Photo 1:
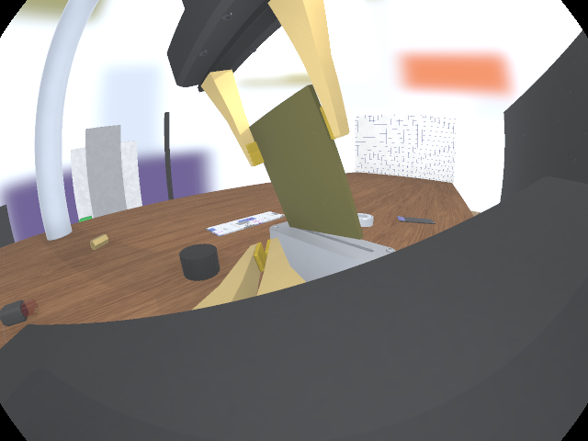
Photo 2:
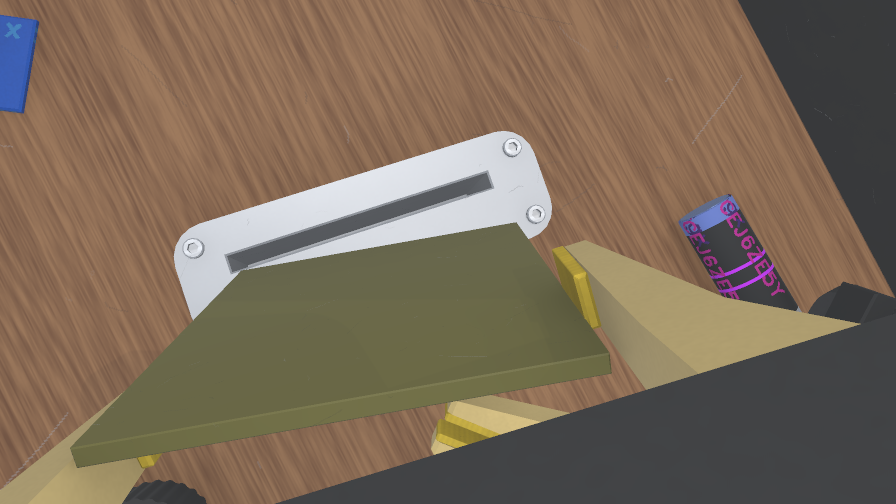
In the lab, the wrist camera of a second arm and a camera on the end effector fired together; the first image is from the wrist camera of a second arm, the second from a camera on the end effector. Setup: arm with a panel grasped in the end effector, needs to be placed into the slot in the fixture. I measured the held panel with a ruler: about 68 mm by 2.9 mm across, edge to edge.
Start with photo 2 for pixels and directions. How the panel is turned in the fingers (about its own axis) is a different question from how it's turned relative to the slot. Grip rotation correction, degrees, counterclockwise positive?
+7.8°

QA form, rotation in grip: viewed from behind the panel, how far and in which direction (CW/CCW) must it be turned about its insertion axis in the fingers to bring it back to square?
7.8° CCW

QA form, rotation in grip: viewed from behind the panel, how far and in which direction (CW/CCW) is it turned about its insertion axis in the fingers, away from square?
7.8° CW

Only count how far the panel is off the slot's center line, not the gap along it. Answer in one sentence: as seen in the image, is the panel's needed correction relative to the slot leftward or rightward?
Its needed correction is leftward.

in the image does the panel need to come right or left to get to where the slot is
left

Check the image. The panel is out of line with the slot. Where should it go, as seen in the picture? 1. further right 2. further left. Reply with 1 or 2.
2

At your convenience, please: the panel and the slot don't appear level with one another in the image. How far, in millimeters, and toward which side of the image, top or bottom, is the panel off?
Toward the bottom, 8.6 mm

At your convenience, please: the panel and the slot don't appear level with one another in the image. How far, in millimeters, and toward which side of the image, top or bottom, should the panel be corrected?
Toward the top, 8.6 mm

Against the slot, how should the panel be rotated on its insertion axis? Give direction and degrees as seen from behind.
Anticlockwise 7.8°

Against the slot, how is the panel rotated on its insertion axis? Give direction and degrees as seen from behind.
Clockwise 7.8°

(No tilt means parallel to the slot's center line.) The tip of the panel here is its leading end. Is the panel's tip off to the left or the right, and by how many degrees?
The right, 5.3°

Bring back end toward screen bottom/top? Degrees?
Toward screen top, 19.7°

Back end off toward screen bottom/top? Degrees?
Toward screen bottom, 19.7°

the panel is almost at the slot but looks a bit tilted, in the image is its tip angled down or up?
its tip is angled up.
